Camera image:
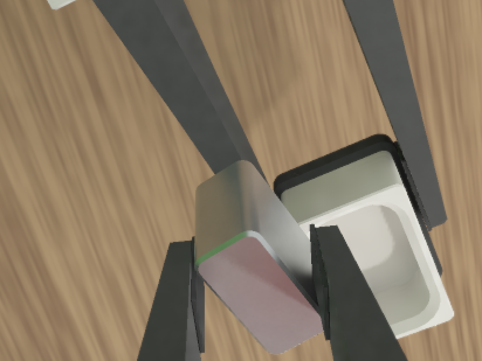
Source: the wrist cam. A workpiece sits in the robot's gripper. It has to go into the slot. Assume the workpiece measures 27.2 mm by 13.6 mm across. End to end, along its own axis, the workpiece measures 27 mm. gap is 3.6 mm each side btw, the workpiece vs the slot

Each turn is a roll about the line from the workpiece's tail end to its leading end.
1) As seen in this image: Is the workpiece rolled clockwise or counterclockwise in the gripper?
Counterclockwise
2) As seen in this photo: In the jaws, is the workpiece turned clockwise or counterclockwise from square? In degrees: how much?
Counterclockwise, 29°
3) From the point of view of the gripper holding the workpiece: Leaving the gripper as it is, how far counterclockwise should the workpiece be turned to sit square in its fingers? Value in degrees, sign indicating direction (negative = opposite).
-29
